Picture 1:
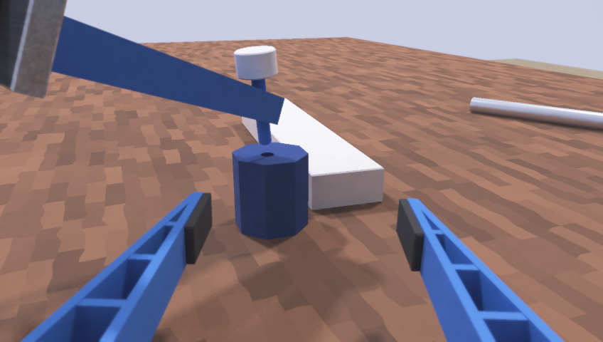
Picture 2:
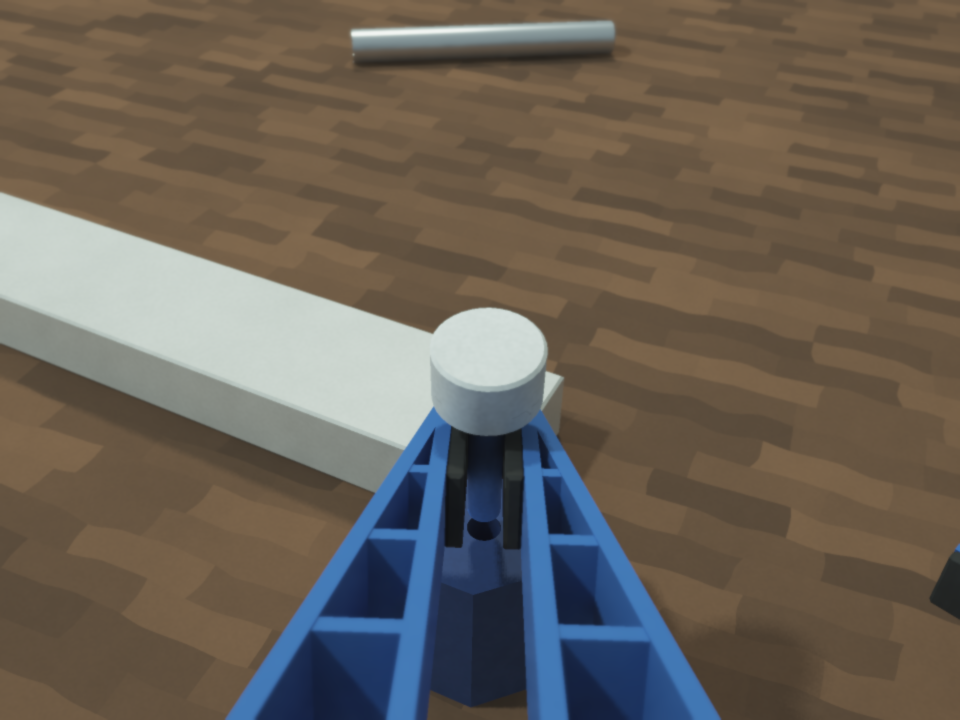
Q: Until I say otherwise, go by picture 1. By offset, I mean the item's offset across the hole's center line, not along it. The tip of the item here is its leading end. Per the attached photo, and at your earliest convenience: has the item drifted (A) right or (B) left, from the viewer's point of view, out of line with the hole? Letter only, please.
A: B

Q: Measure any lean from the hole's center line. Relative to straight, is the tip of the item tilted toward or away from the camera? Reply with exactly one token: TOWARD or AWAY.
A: AWAY

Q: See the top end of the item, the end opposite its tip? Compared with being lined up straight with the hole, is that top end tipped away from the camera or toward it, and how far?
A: Toward the camera, 3.7 degrees.

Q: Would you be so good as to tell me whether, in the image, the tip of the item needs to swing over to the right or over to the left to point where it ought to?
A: It needs to swing 4.9° over to the left.

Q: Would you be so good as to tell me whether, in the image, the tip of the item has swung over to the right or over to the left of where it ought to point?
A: It has swung 4.9° over to the right.
